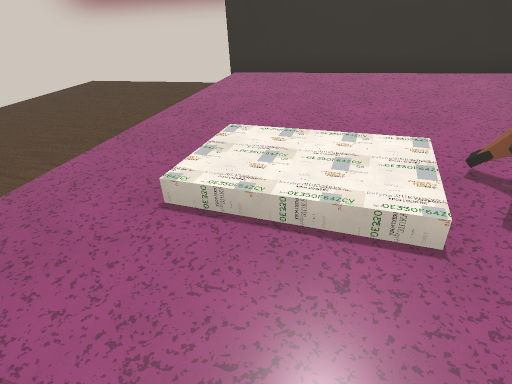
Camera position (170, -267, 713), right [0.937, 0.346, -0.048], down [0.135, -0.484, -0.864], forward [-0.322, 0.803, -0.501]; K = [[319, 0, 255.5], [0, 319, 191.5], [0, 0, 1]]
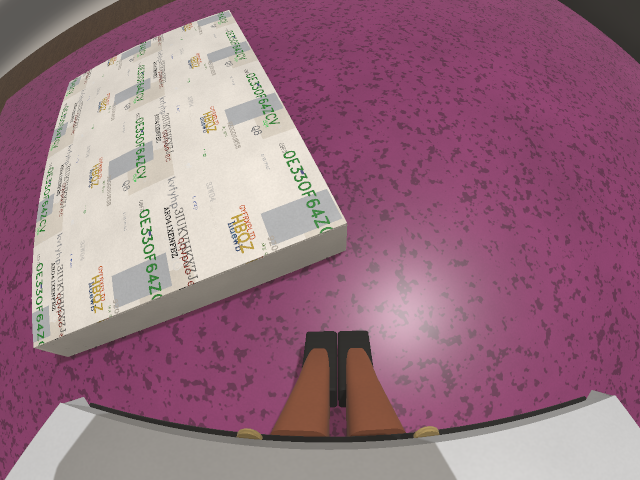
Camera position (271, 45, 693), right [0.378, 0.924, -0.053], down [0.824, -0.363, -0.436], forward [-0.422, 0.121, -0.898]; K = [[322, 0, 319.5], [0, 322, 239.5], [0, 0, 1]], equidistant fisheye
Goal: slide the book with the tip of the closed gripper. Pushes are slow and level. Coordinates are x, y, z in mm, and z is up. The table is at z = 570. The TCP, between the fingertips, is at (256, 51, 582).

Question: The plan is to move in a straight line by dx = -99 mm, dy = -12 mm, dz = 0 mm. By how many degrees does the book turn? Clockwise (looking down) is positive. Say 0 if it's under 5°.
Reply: -9

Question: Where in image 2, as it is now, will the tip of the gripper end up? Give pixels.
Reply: (231, 150)

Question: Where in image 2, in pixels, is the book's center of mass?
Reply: (149, 130)

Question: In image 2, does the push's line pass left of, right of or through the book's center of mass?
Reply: Right of it

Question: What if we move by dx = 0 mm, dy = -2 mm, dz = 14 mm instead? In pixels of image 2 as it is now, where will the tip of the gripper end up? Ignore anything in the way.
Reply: (331, 336)
